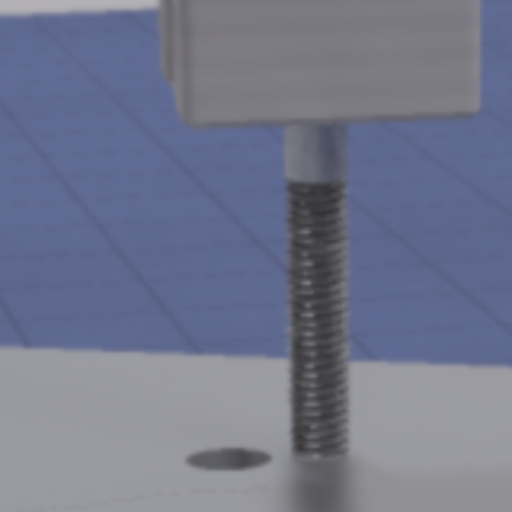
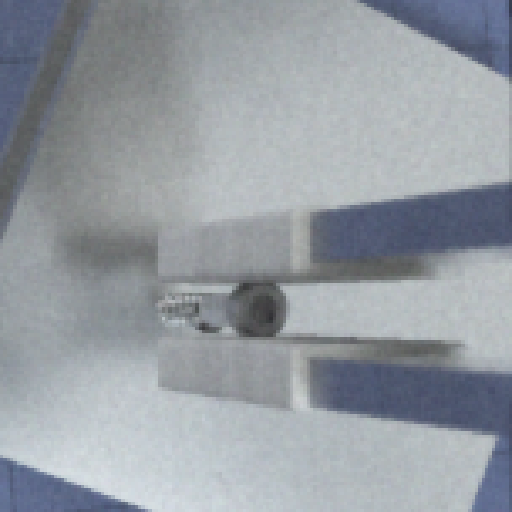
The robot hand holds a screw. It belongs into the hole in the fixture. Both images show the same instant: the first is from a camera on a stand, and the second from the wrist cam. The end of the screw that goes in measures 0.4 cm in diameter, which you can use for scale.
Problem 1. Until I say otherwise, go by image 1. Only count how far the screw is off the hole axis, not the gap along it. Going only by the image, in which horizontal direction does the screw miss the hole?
Rightward

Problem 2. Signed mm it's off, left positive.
-5.6 mm

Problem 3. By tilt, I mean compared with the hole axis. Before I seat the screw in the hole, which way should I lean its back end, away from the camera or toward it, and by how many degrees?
Away from the camera, by 3 degrees.

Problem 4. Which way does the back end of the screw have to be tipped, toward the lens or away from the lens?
Away from the lens

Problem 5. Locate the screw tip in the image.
(319, 453)

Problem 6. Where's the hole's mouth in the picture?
(228, 459)

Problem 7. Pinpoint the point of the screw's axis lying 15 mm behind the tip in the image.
(316, 216)

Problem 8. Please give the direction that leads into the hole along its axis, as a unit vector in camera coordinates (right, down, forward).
[0.01, 0.99, 0.11]

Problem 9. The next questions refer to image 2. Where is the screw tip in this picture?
(169, 309)

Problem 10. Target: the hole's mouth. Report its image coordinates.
(210, 313)

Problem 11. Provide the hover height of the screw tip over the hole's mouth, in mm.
0.2

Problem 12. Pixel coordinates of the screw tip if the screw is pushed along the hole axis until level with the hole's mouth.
(169, 309)

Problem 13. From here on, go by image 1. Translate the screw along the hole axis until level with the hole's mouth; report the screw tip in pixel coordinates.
(319, 456)

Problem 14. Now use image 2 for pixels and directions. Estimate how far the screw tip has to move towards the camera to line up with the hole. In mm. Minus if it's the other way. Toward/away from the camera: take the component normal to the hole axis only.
-5.6

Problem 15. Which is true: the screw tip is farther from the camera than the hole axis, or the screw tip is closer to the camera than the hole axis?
Closer
